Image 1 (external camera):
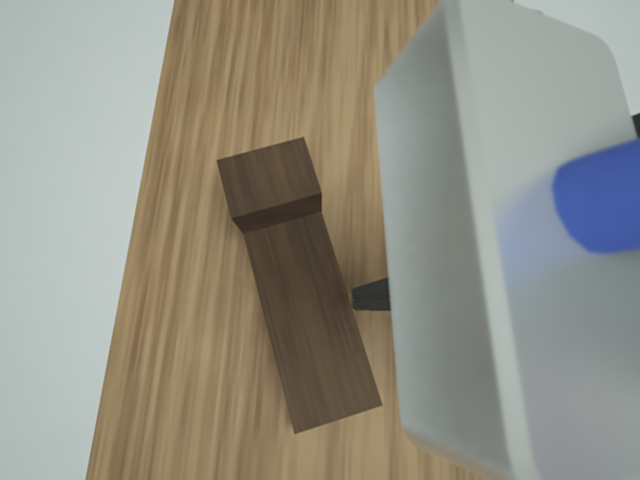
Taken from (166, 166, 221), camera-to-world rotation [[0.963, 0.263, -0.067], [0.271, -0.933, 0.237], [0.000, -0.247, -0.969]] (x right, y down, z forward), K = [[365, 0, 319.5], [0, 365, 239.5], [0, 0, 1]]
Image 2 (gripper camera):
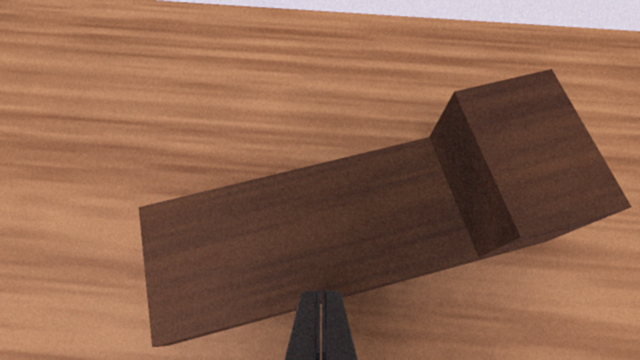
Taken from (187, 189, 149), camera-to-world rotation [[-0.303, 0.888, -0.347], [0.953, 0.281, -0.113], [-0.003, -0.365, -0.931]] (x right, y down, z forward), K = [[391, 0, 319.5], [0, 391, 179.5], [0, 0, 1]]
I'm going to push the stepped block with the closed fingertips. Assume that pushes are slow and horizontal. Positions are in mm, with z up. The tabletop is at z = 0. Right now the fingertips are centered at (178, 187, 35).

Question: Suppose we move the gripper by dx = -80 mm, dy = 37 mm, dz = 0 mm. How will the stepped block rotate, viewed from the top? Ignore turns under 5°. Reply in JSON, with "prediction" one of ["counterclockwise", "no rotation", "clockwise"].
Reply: {"prediction": "no rotation"}
